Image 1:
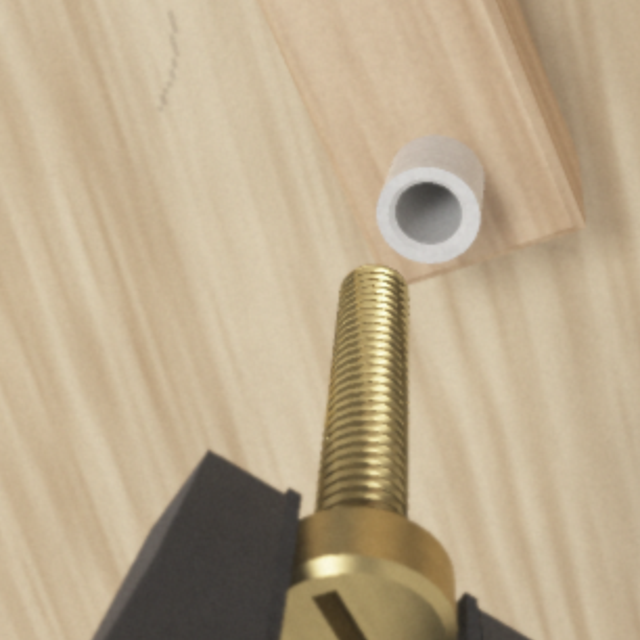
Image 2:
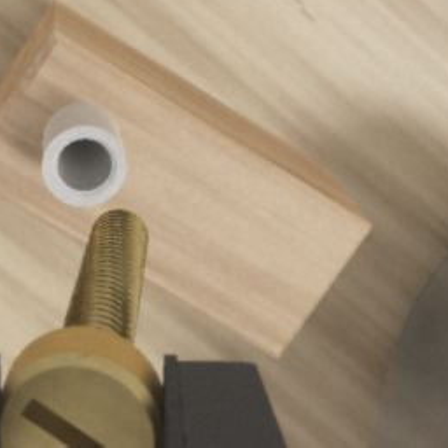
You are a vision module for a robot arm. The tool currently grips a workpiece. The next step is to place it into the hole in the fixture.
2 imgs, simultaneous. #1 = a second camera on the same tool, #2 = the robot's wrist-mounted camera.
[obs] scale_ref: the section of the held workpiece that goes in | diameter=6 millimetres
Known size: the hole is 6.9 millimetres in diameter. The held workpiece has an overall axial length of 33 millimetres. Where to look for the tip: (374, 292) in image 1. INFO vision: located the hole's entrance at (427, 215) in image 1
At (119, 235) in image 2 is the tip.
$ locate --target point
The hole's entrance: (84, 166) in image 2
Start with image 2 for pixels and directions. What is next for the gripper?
Tilt the workpiece's back end 9 deg right and 3 deg away from the camera, pivoting on its tip. Shift the workpiece 3 mm left. Then push it straight in.
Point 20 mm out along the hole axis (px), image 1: (404, 312)
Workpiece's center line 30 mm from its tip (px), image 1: (356, 597)
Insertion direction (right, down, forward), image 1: [0.13, -0.28, 0.95]
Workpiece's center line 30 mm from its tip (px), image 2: (81, 413)
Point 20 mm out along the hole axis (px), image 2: (90, 239)
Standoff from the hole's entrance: 20 mm
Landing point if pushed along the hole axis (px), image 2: (108, 164)
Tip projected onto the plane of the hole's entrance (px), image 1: (402, 200)
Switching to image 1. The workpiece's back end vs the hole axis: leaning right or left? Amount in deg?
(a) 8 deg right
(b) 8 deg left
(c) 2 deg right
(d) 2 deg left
a
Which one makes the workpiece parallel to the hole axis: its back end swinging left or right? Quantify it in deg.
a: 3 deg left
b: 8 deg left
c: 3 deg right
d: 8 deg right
b
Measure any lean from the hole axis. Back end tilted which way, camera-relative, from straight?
Away from the camera.
